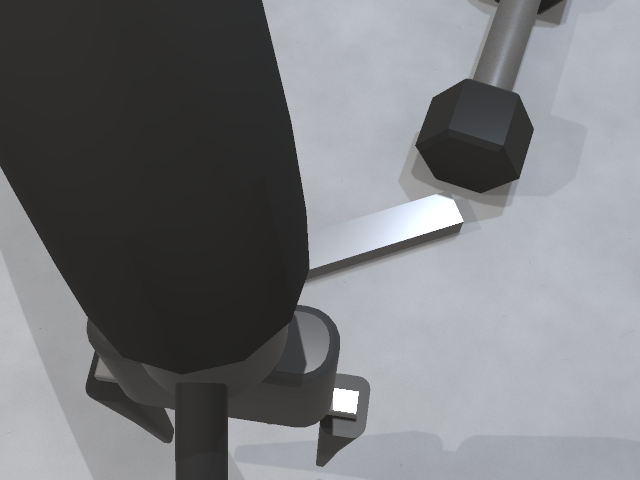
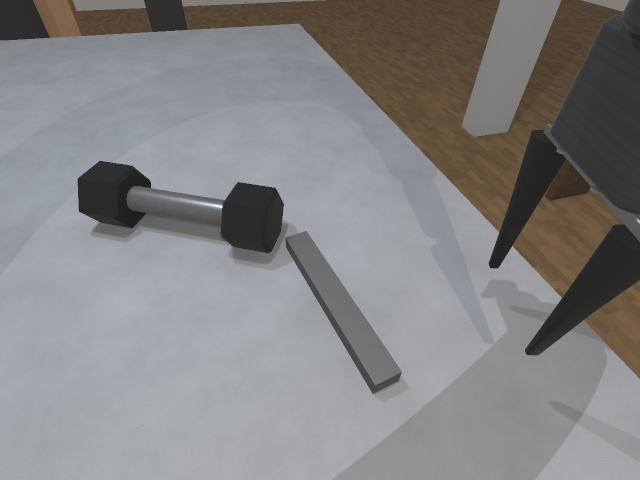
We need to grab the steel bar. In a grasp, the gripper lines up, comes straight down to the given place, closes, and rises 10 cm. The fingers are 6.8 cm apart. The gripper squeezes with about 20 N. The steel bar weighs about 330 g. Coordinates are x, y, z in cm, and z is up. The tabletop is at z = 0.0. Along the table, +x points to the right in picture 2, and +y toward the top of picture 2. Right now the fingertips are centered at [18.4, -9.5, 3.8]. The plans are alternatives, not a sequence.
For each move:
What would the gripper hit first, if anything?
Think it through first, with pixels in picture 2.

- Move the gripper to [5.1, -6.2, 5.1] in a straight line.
Path of the gripper's tip: [510, 305] to [317, 255]
Height above the table: 3.8 cm to 5.1 cm
Nothing is in the way.
Answer: Nothing

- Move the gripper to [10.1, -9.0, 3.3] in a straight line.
Path of the gripper's tip: [510, 305] to [387, 301]
Height above the table: 3.8 cm to 3.3 cm
Nothing is in the way.
Answer: Nothing

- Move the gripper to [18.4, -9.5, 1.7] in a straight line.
Path of the gripper's tip: [510, 305] to [499, 322]
Height above the table: 3.8 cm to 1.7 cm
Nothing is in the way.
Answer: Nothing
